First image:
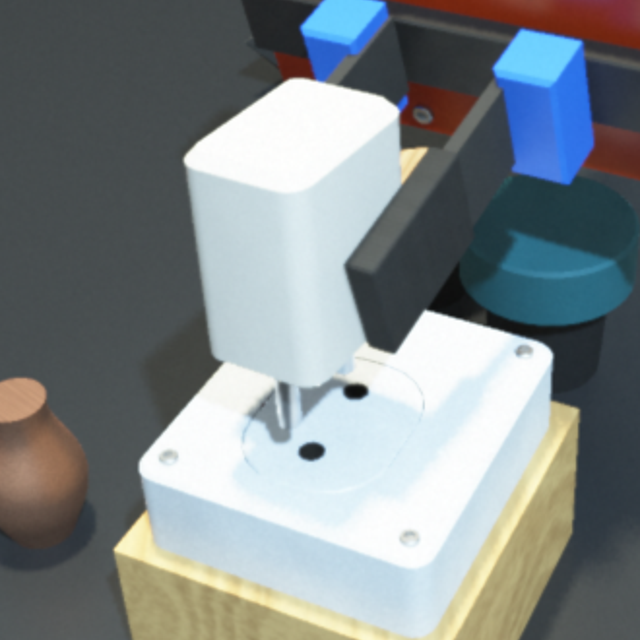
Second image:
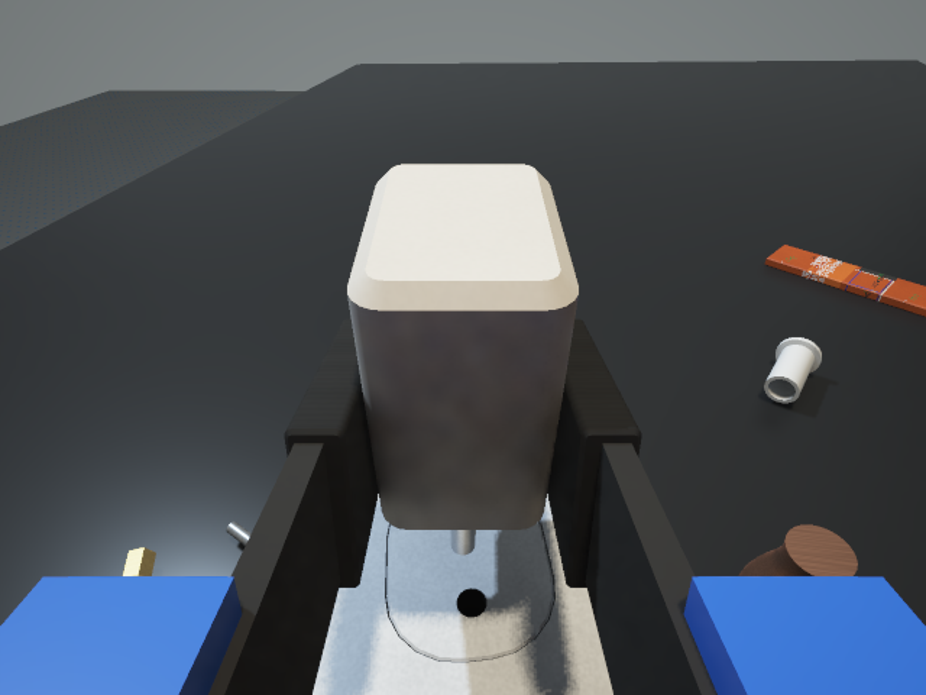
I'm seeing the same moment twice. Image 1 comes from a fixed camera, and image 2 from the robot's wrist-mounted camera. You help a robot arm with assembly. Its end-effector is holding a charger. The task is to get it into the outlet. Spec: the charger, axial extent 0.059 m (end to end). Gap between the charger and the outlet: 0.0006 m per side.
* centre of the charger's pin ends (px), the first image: [318, 396]
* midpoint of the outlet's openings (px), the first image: [334, 420]
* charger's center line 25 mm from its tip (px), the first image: [308, 289]
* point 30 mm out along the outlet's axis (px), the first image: [325, 303]
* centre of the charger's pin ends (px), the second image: [462, 500]
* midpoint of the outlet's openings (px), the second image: [466, 556]
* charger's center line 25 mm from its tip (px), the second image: [462, 408]
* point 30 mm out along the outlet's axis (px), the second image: [458, 448]
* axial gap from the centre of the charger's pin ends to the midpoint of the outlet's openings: 10.7 mm
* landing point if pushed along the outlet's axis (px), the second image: [465, 534]
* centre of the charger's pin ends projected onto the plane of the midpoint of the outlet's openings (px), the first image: [321, 436]
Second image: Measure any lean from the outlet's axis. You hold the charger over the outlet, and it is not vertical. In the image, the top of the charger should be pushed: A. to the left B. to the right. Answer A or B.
A
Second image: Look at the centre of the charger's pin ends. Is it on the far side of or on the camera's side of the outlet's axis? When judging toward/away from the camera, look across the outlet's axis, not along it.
far side
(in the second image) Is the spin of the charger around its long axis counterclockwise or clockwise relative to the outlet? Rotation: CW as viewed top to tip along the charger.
clockwise
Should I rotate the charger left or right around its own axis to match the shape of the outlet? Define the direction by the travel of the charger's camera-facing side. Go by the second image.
right
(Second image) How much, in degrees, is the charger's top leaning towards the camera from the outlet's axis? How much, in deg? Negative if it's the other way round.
3.3
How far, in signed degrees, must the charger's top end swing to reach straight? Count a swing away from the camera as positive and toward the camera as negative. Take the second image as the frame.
+3.3°
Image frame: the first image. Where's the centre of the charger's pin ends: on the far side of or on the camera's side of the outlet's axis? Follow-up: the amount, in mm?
4.2 mm to the camera's side
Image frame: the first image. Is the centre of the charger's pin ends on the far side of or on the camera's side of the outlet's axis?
camera's side
